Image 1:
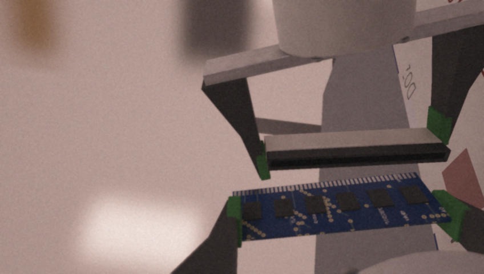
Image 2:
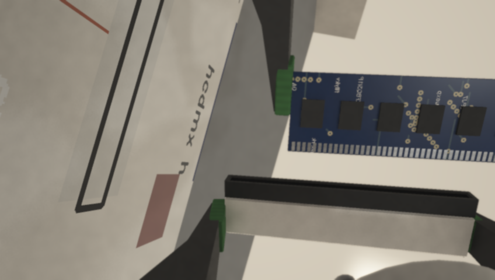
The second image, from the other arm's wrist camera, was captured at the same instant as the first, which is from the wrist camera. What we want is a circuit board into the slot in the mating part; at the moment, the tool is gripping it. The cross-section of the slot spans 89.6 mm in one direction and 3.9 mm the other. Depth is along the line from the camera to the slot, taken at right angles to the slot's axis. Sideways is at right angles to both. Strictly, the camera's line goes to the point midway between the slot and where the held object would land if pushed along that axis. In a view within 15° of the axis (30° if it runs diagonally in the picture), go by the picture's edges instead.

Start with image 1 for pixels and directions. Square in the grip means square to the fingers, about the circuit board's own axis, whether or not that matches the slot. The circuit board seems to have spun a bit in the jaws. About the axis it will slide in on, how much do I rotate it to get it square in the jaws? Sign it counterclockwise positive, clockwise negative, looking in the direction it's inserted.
-5.6°
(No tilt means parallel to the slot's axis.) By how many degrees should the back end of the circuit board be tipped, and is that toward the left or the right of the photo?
1.5°, toward the right.
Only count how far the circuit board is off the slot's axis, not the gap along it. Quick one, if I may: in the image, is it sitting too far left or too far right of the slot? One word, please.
left
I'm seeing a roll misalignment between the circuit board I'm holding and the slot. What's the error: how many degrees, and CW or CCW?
5.6° CCW
